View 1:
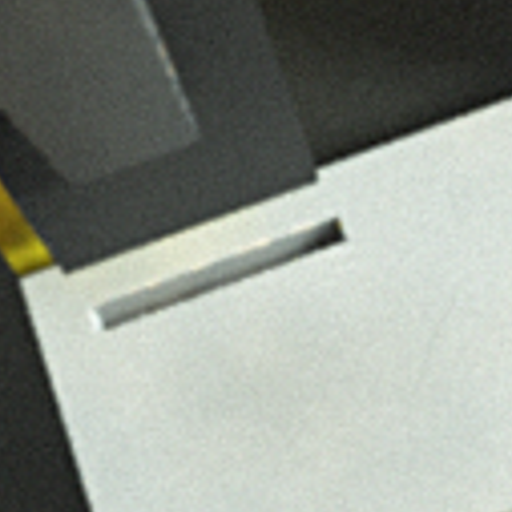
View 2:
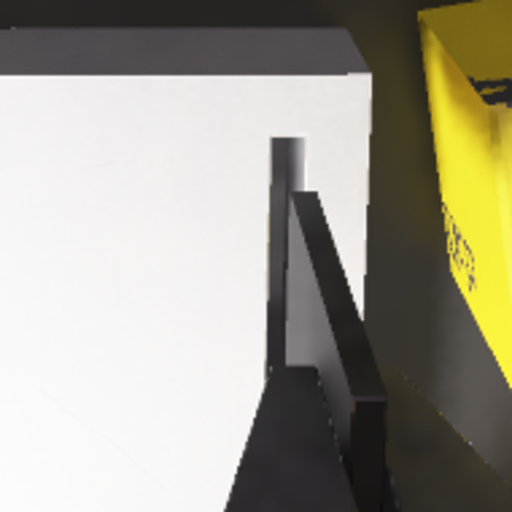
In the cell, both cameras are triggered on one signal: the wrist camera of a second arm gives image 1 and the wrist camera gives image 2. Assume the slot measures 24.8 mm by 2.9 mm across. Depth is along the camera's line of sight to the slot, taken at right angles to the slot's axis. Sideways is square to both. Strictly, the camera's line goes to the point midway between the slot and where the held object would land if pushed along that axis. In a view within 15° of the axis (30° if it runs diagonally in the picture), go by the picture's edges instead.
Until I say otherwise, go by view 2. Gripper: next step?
It's lined up and straight, so guide it straight in.
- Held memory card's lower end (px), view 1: [190, 220]
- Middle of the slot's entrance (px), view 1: [218, 273]
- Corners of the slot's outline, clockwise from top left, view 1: [90, 306], [336, 215], [346, 240], [98, 332]
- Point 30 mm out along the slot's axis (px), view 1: [134, 105]
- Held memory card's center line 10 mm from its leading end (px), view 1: [162, 164]
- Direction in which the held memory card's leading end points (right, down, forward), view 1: [0.05, 0.36, 0.93]
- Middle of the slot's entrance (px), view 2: [285, 272]
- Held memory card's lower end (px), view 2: [298, 332]
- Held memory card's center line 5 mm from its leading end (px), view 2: [306, 362]
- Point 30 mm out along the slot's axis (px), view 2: [337, 463]
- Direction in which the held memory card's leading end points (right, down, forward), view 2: [0.01, -0.23, 0.97]
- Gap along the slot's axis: 11.2 mm
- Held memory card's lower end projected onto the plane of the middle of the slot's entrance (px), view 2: [282, 271]
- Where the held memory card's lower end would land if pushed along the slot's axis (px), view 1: [218, 275]
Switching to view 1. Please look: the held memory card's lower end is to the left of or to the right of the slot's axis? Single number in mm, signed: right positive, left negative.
-0.1
